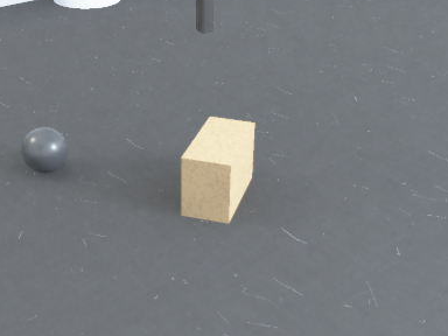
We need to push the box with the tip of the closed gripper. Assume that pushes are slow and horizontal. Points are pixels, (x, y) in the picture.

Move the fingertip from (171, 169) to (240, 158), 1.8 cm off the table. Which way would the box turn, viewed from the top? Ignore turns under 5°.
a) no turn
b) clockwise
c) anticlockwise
b
